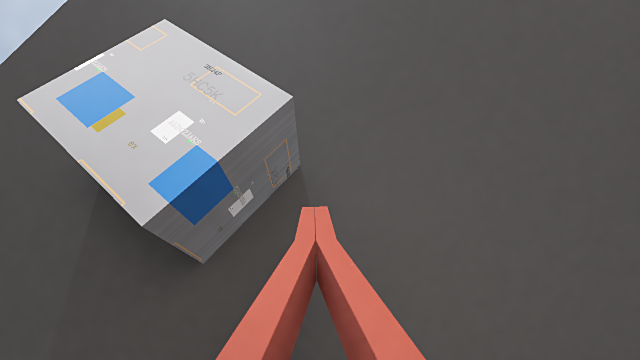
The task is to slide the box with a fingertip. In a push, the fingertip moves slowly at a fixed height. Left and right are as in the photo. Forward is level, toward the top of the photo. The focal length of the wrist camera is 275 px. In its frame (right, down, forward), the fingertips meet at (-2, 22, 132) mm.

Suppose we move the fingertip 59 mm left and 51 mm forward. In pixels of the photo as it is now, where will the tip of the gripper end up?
(211, 139)

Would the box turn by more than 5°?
No

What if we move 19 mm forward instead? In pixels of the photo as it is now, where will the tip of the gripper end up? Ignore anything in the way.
(315, 189)

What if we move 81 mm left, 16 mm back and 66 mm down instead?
(192, 282)
